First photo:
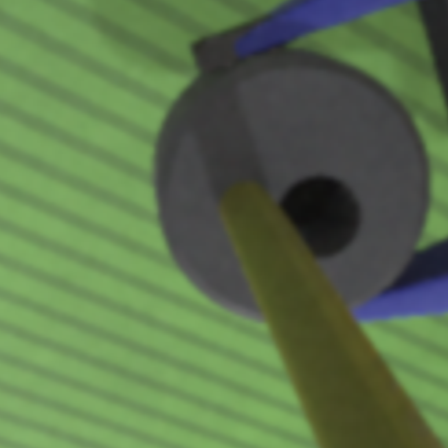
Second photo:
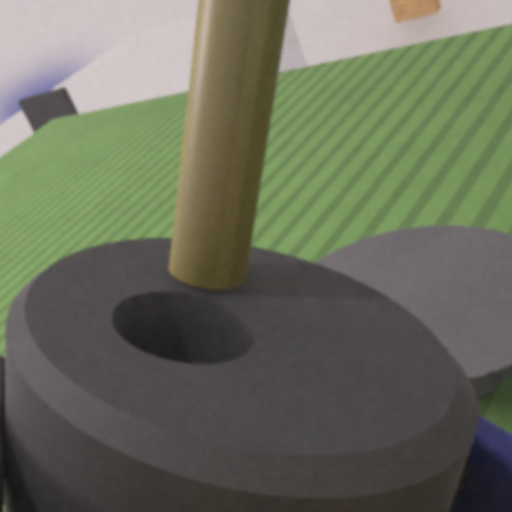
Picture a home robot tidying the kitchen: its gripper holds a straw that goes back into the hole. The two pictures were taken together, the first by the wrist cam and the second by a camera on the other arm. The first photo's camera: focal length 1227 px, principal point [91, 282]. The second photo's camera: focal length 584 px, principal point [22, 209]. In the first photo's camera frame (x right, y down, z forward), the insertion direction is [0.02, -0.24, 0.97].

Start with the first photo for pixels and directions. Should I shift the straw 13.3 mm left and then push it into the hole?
Not yet. That move goes the wrong way. Move the straw 13.3 mm right. Then slide it straight in.
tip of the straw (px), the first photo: [246, 207]
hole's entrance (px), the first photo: [318, 217]
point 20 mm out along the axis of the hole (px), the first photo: [337, 240]
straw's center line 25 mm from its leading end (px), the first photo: [261, 235]
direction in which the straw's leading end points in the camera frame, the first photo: [0.02, -0.24, 0.97]
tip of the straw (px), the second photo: [206, 272]
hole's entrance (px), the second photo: [181, 323]
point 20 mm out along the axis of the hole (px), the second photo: [202, 150]
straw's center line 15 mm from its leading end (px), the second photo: [221, 161]
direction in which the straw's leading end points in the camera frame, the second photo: [-0.02, 0.94, 0.34]
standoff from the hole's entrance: 0.8 mm
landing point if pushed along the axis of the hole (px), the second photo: [205, 277]
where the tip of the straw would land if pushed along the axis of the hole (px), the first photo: [245, 206]

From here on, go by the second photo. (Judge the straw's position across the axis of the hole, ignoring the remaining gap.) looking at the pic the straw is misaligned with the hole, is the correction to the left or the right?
to the left

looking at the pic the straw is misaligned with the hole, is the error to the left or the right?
to the right

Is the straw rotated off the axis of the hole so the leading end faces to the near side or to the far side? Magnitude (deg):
0°
